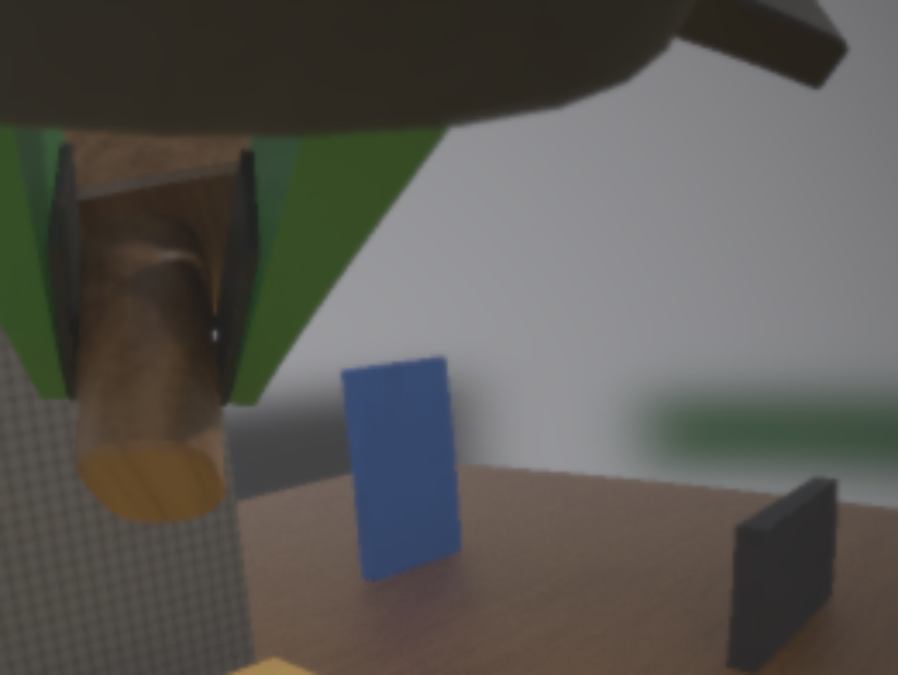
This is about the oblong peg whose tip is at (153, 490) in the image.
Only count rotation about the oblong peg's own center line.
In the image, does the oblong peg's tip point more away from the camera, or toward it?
toward

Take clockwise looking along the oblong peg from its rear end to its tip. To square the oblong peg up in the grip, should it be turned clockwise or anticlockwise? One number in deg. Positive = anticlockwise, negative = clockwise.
15

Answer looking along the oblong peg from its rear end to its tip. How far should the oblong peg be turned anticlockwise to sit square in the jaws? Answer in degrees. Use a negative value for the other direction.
15
